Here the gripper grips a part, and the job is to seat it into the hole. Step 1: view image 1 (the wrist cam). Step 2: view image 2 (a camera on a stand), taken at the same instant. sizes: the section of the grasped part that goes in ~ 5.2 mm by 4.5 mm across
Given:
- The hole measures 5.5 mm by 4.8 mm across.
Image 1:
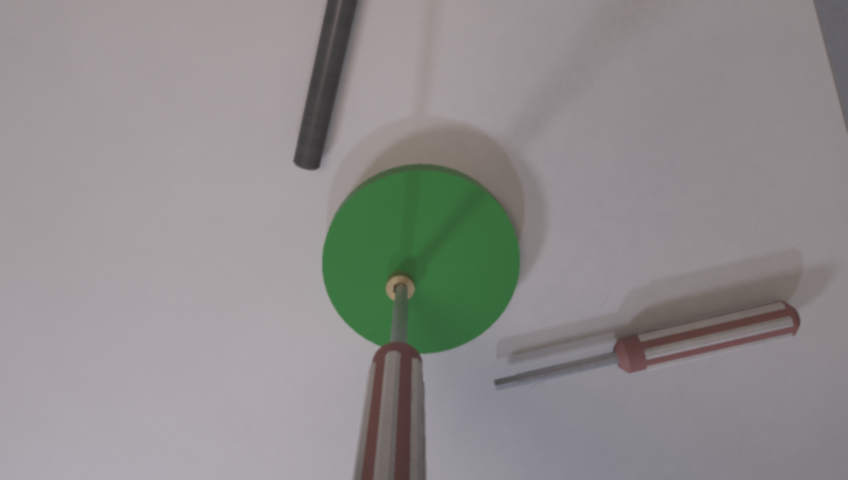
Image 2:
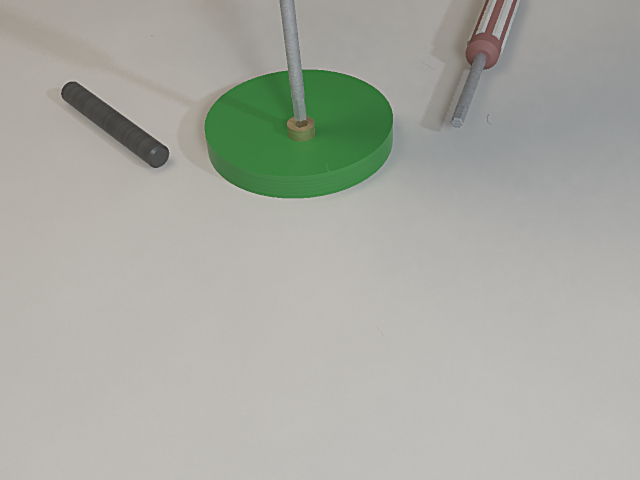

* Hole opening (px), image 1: (400,288)
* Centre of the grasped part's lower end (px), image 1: (401,290)
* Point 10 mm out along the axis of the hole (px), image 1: (400,300)
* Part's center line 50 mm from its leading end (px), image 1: (397,355)
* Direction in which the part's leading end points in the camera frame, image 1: [-0.01, -0.32, 0.95]
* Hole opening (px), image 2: (300,123)
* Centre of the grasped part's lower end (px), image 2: (300,118)
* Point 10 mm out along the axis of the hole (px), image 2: (299,101)
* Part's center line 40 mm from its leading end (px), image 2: (289,26)
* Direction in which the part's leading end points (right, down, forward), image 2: [0.08, 0.74, 0.67]
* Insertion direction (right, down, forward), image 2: [0.04, 0.74, 0.67]
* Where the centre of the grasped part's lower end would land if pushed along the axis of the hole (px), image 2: (300,122)
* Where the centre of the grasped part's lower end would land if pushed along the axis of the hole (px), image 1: (401,288)

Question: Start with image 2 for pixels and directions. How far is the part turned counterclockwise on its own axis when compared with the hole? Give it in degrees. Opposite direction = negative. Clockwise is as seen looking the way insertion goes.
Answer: 5.7

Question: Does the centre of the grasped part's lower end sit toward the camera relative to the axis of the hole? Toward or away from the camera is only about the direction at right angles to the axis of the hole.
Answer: No

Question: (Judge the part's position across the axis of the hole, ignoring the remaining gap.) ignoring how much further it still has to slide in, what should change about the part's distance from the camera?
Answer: make it closer

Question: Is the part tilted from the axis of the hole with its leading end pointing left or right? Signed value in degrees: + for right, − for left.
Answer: 2.2

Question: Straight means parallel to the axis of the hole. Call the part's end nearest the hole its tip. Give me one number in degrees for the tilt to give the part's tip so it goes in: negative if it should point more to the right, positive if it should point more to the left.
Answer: +2.2°
